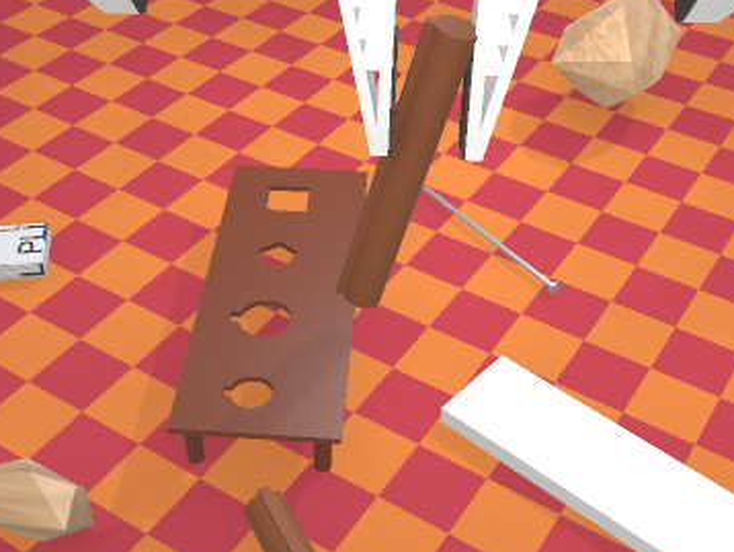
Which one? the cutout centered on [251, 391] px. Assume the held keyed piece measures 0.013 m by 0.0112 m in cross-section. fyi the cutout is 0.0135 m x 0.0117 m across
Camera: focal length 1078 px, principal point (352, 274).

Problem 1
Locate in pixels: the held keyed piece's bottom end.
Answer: (361, 295)

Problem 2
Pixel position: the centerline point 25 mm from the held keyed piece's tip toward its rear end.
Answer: (384, 229)

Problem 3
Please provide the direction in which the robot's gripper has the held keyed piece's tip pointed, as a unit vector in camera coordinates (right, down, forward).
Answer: [-0.25, 0.73, 0.64]

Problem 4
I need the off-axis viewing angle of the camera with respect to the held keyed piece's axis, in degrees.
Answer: 49.7

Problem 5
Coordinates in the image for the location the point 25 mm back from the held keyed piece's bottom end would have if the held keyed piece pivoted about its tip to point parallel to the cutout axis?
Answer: (363, 227)

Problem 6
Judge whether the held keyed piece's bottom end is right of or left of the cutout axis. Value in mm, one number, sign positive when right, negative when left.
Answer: 31.6

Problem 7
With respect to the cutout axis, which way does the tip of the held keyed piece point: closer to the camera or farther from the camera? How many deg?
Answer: 0.9° farther

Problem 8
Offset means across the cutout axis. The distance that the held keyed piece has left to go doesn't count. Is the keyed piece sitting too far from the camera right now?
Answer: Yes

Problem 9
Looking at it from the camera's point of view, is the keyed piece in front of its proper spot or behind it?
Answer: behind

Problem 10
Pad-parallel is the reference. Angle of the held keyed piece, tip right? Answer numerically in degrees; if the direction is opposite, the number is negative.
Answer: -13.4

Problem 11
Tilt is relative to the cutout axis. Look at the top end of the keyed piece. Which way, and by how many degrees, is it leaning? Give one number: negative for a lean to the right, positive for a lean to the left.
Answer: -13.5°
